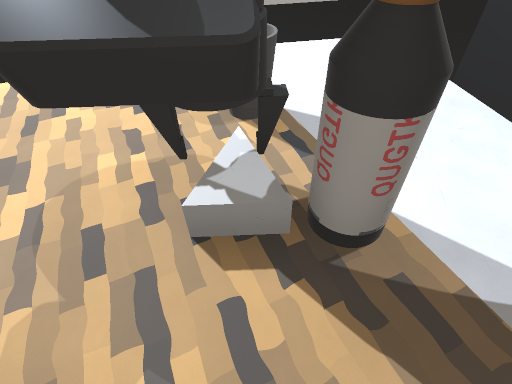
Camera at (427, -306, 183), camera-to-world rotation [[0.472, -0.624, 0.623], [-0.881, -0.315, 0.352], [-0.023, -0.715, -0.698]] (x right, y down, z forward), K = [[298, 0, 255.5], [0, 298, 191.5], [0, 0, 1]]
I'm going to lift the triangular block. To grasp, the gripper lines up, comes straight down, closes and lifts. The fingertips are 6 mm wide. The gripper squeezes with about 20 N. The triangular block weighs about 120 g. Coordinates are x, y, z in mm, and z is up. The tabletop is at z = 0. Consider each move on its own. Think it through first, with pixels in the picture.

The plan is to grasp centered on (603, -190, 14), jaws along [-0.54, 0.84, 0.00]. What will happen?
Open fingertips: (205, 166) and (272, 161)
Their height above the table: 14 mm
Way in: clear.
The fingers overlap it by 21 mm from their tips.
Width at the pads: 24 mm
Once gripped, the pads press on it about 20° from head-on.
Weight: about 120 g
Center of mass: (239, 188), 36 mm horizontally from the middle of where it's gripped
The pads can hold that.
Answer: It's held firmly, and lifts cleanly.

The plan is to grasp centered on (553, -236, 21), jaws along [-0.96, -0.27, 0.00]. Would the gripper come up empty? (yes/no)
Open fingertips: (247, 247) and (265, 184)
Their height above the table: 21 mm
Way in: a finger hits the triangular block at (262, 170).
Answer: yes

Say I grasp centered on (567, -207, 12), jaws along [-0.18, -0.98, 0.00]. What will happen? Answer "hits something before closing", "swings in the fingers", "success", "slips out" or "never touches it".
Open fingertips: (207, 181) and (264, 214)
Their height above the table: 12 mm
Way in: a finger hits the triangular block at (268, 191).
Answer: hits something before closing
